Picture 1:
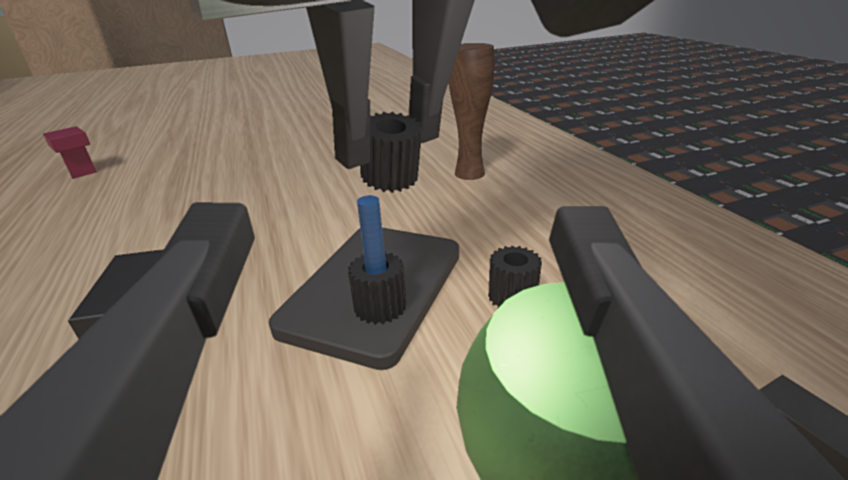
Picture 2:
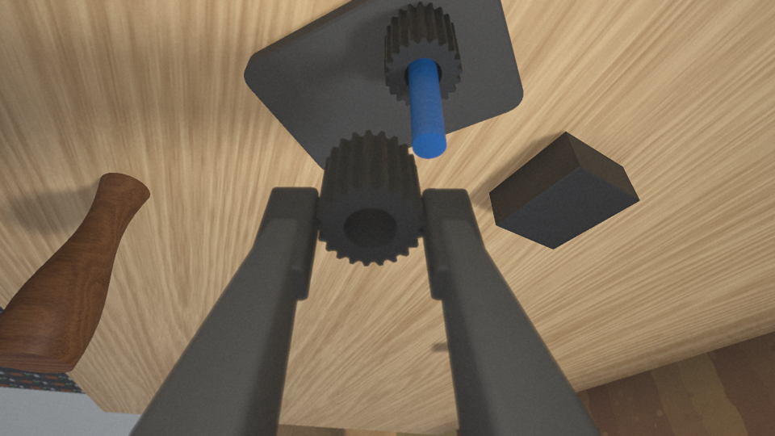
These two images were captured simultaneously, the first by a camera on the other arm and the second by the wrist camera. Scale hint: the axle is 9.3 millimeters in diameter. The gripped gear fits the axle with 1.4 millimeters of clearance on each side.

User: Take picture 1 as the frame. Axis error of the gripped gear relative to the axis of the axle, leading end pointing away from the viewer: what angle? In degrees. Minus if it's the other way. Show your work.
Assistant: If it were straight, the gripped gear would be seen about 67° from end-on
It's seen about 56° from end-on
Its tail end leans 67 - 56 = 11° toward the viewer, so its leading end points away from the viewer
So: +11

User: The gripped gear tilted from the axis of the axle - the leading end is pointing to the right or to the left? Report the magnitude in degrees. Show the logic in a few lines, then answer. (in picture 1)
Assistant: Leading end at (389, 175)
20 mm back along its center line: (390, 133)
If it were straight, that would be at (385, 129)
The difference has a component of 4.7 px to the right
At about 2.49 px/mm, that's 4.7 / 2.49 = 1.9 mm
Its tail end leans asin(1.9 / 20) = 5° that way, so its leading end points to the left
So: 5° left

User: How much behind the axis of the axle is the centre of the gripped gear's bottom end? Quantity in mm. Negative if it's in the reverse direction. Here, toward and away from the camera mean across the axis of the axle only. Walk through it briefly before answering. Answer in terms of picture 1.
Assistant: Picture 1: leading end at (389, 175), axle at (367, 200)
Picture 2: leading end at (371, 171), axle at (429, 146)
Let g be the gap along the axis, d the offset away from picture 1's camera, and s the offset to the right in picture 1
s ≈ 9.9 mm
In picture 1 it looks 9.5 mm out along the axis: 0.9 g + 0.44 d - 0.01 s = 9.5
In picture 2 it looks -16.2 mm across the axis (right is positive): -0.69 d - 0.73 s = -16.2
Solving: g = 4.3 mm, d = 13.0 mm
So: +13.0
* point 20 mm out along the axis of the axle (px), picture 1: (362, 153)
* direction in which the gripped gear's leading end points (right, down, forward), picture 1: [-0.08, 0.74, 0.67]
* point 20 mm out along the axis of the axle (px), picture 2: (434, 204)
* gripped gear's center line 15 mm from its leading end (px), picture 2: (370, 205)
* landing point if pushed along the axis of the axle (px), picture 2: (371, 160)
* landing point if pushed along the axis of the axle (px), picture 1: (390, 184)
